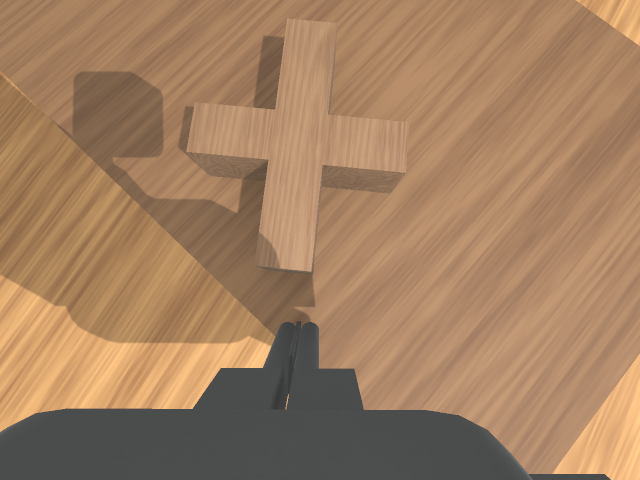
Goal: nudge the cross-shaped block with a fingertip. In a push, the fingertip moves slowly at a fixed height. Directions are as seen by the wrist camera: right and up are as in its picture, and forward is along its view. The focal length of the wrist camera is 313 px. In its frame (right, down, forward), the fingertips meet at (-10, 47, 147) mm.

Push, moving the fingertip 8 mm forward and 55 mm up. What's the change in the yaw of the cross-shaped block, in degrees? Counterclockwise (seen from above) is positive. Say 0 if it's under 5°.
0

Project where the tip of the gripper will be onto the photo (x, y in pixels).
(300, 222)

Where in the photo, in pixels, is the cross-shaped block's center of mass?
(300, 151)
